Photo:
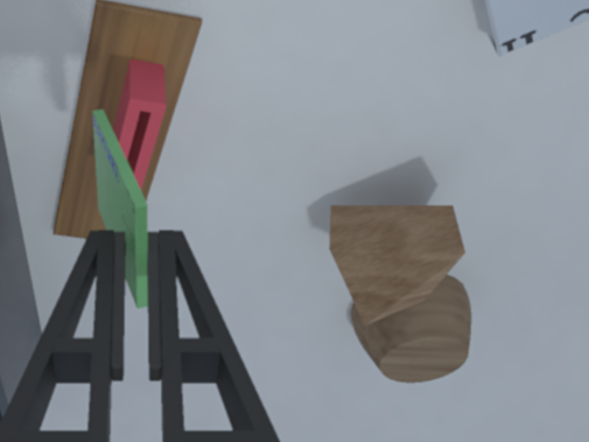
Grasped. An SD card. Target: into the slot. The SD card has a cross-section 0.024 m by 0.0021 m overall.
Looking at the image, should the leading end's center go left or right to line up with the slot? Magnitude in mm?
Right, 7.2 mm
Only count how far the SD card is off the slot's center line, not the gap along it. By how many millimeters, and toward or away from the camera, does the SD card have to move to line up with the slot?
8.1 mm away from the camera.
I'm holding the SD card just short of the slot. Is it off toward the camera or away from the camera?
It's off toward the camera.
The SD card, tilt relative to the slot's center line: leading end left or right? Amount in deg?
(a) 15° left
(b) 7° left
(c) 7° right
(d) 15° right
a
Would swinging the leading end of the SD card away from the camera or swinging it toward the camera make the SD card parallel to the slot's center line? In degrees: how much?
Toward, 9°
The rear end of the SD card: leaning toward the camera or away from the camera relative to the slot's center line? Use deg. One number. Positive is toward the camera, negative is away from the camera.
9
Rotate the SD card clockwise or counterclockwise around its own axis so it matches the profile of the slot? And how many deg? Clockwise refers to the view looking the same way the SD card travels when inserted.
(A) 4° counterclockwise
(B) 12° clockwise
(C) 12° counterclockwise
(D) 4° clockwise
B
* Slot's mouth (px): (134,153)
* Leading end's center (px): (100,161)
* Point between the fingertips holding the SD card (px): (136,238)
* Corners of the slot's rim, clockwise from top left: (140,110), (151,112), (128,192), (118,191)
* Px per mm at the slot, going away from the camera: 3.4
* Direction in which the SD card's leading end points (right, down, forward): [-0.26, -0.65, 0.72]
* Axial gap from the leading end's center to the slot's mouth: 11.4 mm
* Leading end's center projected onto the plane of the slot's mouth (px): (101,124)
